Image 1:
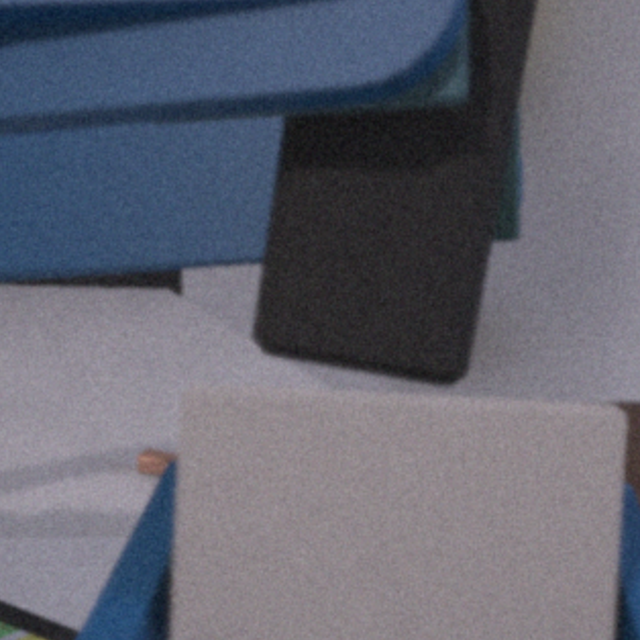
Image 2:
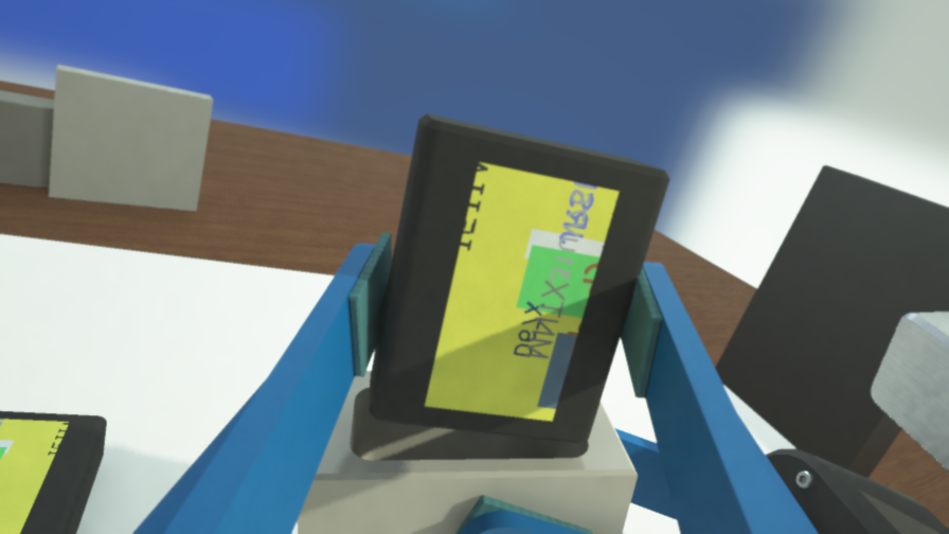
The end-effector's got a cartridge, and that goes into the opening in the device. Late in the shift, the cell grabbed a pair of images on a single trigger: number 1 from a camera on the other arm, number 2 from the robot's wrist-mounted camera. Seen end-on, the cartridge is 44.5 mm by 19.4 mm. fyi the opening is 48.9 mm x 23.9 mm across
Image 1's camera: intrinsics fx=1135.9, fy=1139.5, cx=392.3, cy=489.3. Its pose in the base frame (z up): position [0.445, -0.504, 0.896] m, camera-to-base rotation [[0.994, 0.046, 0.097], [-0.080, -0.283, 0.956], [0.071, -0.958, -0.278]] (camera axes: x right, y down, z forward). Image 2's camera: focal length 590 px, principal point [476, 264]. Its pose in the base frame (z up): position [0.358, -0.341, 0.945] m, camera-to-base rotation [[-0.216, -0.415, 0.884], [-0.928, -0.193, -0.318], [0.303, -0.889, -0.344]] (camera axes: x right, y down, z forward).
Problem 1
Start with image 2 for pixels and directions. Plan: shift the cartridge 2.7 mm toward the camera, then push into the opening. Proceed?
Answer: Not yet. That move goes the wrong way. Swing the cartridge's back end 7° left and 8° toward the camera, pivoting on its leading end. Move the cartridge 2.7 mm away from the camera. Then slide it straight in.
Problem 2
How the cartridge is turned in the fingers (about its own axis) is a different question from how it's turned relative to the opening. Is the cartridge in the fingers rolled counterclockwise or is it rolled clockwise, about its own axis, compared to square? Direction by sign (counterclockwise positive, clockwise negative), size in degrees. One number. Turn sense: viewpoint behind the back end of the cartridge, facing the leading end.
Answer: 13
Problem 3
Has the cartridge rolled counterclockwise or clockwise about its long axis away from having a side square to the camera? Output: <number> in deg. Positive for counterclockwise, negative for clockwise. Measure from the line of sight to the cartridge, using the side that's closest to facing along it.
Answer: 16
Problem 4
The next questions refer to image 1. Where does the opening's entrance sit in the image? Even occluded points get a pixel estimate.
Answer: [390, 400]
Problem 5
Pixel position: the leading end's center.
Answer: [364, 350]
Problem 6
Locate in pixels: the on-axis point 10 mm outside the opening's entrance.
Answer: [395, 305]
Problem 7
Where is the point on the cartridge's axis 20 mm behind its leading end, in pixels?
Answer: [397, 155]
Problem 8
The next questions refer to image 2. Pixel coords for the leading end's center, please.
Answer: [476, 409]
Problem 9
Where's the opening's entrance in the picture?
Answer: [468, 419]
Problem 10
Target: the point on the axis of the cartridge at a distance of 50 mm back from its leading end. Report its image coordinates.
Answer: [535, 171]
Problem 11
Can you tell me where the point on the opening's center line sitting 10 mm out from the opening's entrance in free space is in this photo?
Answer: [472, 380]
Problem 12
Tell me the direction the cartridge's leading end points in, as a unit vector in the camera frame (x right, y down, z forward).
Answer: [-0.22, 0.94, 0.27]
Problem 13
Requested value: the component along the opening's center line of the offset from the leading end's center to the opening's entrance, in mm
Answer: 5.0 mm
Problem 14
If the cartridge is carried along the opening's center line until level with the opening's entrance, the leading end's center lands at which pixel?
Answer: [474, 428]
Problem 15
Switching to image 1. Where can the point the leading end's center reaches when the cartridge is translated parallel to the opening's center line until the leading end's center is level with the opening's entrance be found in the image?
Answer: [362, 398]
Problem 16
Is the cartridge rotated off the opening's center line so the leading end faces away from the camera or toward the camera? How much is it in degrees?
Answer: Away, 9°
